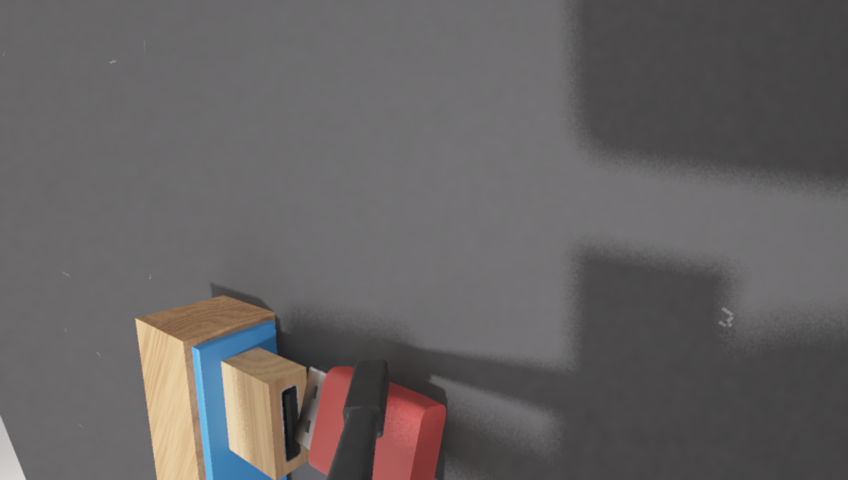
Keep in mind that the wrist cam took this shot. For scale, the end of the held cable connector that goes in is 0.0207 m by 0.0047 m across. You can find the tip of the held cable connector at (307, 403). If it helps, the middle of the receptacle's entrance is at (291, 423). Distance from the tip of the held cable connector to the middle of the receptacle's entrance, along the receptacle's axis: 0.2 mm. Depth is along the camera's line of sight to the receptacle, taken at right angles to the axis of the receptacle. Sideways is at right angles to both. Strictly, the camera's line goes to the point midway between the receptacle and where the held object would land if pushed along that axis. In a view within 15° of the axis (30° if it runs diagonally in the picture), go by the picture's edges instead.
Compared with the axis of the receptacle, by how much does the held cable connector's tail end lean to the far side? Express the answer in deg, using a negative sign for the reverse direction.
0.0
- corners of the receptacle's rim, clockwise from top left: (280, 391), (296, 384), (300, 453), (286, 462)
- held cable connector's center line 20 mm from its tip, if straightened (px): (358, 428)

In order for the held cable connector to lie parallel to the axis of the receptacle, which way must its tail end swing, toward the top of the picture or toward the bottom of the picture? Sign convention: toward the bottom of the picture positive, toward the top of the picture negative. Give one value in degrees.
0.0
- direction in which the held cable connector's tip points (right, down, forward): [-0.80, -0.11, 0.60]

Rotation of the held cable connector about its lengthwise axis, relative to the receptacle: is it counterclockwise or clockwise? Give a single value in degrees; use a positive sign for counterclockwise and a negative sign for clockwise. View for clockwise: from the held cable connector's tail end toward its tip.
-19.4

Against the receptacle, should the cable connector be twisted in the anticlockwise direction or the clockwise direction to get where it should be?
anticlockwise

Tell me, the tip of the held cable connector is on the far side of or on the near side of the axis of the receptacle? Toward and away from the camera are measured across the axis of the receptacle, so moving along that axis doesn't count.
far side

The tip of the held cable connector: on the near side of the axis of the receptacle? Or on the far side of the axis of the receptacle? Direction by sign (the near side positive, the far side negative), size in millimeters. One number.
-1.6
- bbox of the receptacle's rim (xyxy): [280, 384, 300, 462]
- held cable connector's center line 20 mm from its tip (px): (358, 428)

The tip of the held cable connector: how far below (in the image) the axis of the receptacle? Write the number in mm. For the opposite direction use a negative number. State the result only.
-6.4

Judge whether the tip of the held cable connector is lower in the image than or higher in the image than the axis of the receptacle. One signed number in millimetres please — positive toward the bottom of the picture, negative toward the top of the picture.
-6.4

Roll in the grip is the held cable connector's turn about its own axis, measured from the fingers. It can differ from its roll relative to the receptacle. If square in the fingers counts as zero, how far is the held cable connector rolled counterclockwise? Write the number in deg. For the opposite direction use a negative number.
-24.5
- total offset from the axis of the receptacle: 6.6 mm
